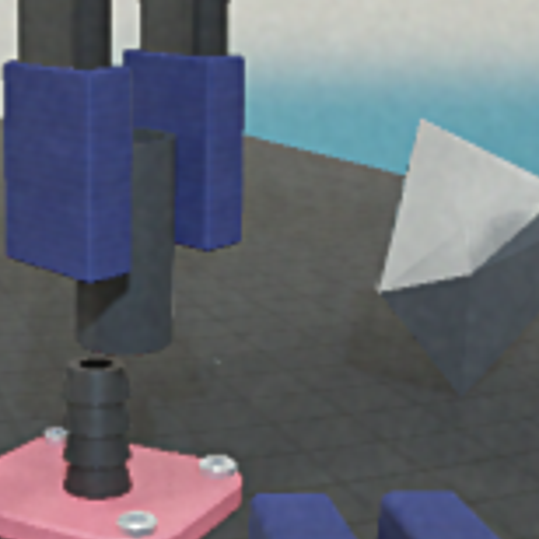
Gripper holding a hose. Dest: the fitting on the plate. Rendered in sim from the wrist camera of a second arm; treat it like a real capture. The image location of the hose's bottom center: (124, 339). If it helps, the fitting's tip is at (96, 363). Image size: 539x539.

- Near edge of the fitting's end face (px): (95, 372)
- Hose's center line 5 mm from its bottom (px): (124, 310)
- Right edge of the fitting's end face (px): (124, 363)
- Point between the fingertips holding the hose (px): (126, 250)
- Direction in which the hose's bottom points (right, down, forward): [0.01, 0.98, 0.18]

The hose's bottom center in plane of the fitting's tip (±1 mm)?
No
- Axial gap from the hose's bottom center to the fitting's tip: 4.9 mm
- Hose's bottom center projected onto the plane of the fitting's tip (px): (124, 367)
